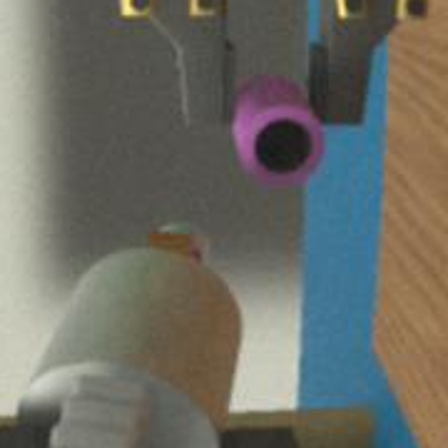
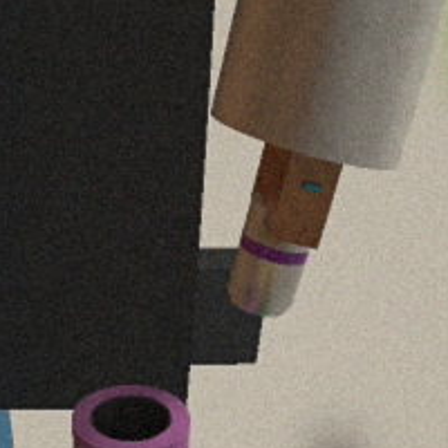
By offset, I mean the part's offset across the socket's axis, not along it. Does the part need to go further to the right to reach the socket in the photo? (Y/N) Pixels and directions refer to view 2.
N
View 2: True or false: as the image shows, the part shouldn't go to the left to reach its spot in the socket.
False
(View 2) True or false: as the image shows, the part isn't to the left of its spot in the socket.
True
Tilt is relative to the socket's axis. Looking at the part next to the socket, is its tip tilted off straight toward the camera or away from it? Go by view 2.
Its tip is tilted off toward the camera.
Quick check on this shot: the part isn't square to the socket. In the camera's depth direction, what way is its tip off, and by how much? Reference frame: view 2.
Toward the camera, 2.5°
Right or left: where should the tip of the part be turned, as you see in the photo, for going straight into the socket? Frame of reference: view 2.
right
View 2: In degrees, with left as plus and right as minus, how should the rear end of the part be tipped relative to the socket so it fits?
+11.3°
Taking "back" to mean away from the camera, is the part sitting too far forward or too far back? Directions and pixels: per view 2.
too far back
